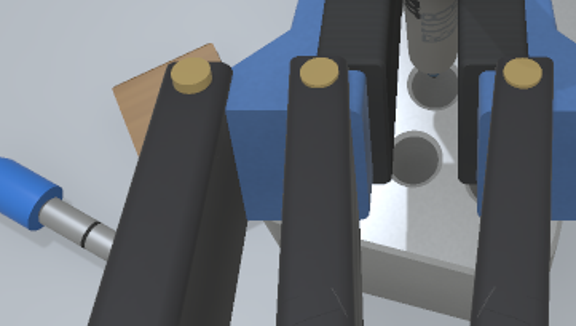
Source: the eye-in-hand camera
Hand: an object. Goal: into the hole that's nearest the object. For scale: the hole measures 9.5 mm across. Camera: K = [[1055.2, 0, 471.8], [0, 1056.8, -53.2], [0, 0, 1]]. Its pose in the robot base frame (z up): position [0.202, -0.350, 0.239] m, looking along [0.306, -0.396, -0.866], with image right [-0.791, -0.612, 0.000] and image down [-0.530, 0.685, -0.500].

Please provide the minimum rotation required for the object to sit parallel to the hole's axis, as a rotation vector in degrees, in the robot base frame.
[1, 2, 0]
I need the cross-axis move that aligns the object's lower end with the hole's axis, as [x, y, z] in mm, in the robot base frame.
[0.4, -0.6, 0.0]
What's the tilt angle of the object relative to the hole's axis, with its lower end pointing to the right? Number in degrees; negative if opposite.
-0.8
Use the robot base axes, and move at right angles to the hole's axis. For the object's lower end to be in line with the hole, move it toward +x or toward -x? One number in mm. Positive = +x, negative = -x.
0.4
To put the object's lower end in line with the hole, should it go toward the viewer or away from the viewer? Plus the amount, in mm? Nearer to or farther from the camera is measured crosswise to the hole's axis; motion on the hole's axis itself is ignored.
0.7 mm away
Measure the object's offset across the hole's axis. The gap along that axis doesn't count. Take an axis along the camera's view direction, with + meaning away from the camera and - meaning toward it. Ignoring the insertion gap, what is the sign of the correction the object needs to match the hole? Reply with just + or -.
+
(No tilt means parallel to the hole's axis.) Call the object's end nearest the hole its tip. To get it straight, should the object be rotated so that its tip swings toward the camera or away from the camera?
Toward the camera
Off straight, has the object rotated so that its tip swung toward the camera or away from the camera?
Away from the camera
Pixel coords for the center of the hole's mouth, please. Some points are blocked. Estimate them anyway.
(435, 83)
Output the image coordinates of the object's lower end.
(434, 76)
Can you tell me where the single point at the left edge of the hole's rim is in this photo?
(411, 86)
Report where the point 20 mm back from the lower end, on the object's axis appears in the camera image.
(432, 34)
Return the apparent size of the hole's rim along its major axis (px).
48
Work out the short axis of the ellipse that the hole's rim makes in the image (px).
44
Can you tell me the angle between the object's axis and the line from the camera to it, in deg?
21.6
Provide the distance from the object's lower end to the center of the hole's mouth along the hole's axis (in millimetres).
5.4
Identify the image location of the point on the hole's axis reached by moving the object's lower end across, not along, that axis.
(434, 73)
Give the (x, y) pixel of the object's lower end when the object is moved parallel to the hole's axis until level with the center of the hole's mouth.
(434, 87)
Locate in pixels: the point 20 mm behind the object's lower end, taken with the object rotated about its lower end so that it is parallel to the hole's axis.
(430, 31)
